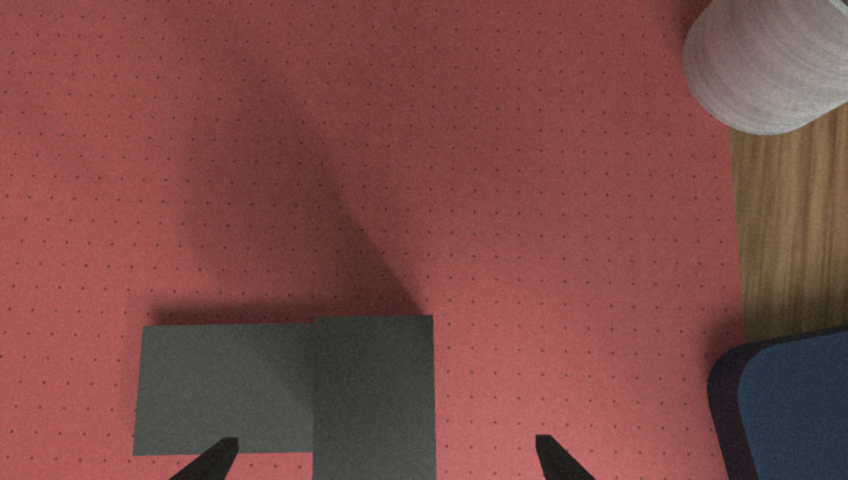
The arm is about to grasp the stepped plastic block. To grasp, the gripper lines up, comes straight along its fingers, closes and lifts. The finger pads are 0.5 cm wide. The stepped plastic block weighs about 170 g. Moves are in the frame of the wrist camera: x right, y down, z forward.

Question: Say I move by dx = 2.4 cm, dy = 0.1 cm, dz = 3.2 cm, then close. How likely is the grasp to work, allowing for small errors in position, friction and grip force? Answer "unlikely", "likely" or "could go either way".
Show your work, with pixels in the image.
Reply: Open fingertips: (337, 410) and (583, 408)
Their height above the table: 4.4 cm
Way in: a finger hits the stepped plastic block at (314, 459).
Answer: unlikely
